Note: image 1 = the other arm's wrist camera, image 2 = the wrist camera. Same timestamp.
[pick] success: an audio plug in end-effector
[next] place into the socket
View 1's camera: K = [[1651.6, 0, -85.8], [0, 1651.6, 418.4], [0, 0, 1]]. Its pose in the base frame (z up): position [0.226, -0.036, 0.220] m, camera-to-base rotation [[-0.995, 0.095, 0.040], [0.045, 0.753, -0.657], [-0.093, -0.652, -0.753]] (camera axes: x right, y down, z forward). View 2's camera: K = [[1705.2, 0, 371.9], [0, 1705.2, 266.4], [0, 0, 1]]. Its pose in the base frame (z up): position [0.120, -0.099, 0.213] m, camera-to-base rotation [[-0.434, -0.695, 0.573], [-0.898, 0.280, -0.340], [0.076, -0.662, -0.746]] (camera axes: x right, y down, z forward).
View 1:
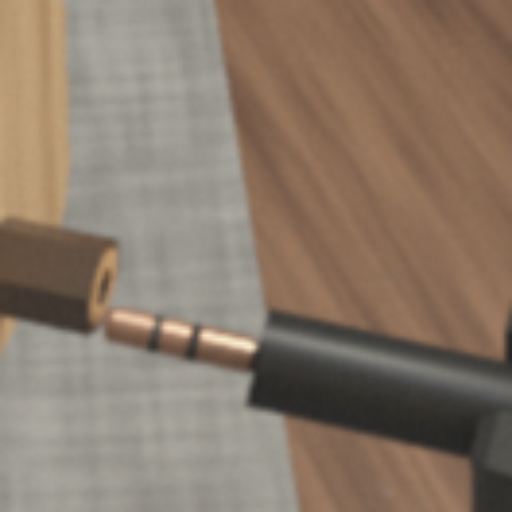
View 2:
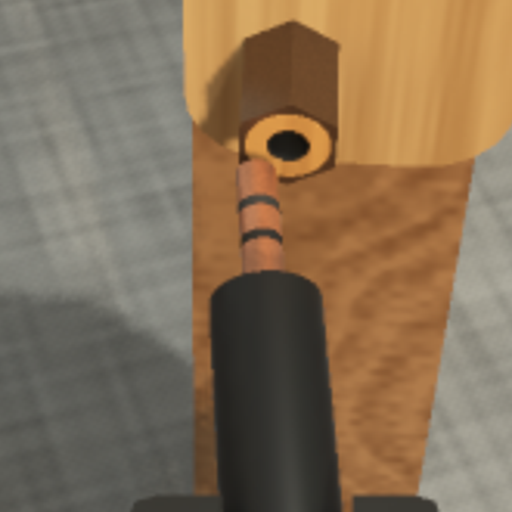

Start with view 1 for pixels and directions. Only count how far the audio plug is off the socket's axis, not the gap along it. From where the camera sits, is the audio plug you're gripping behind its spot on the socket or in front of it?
In front
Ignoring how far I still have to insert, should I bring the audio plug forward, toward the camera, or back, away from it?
I should bring it back.
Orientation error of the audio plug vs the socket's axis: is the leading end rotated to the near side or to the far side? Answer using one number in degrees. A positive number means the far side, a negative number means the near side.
-8
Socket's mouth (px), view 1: (103, 287)
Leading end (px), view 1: (106, 322)
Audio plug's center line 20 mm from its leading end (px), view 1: (322, 372)
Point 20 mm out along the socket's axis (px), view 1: (318, 334)
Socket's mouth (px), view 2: (288, 145)
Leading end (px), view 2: (255, 167)
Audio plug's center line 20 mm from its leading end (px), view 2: (270, 365)
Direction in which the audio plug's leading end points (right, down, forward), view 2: [-0.10, -0.82, 0.57]
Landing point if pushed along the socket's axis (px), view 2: (256, 158)
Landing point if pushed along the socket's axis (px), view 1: (94, 319)
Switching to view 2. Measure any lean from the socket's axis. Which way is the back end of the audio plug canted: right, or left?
It's canted right.
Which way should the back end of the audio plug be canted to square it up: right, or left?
It should be canted left.
